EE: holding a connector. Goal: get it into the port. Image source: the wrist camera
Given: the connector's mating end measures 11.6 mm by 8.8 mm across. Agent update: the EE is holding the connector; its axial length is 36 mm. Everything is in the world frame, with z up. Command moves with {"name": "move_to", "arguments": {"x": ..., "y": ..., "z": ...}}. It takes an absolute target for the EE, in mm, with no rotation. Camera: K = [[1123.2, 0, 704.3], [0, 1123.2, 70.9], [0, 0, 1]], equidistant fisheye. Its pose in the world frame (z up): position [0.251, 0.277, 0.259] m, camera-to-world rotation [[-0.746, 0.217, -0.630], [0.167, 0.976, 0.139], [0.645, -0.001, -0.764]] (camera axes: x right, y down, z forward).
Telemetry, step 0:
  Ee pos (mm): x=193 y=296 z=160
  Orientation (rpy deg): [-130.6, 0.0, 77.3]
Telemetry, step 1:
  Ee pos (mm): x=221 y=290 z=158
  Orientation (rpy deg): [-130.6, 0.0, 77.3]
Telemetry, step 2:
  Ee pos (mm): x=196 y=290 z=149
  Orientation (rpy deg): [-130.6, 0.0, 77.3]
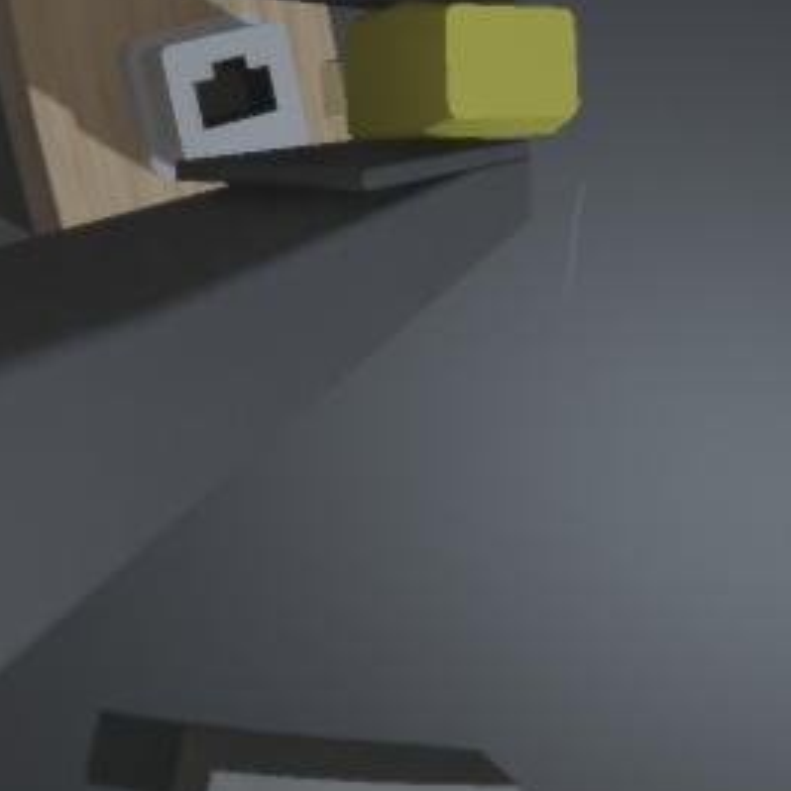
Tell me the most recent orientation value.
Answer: [-130.6, 0.0, 77.3]
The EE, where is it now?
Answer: x=196 y=290 z=149
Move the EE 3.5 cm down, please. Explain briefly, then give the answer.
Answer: Now at x=196 y=290 z=149
Move by x=0 y=0 z=-35
x: 196 + 0 = 196
y: 290 + 0 = 290
z: 149 - 35 = 114
Answer: {"name": "move_to", "arguments": {"x": 196, "y": 290, "z": 114}}
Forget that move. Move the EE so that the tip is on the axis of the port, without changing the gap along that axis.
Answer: {"name": "move_to", "arguments": {"x": 202, "y": 290, "z": 149}}
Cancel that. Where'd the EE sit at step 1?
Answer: x=221 y=290 z=158
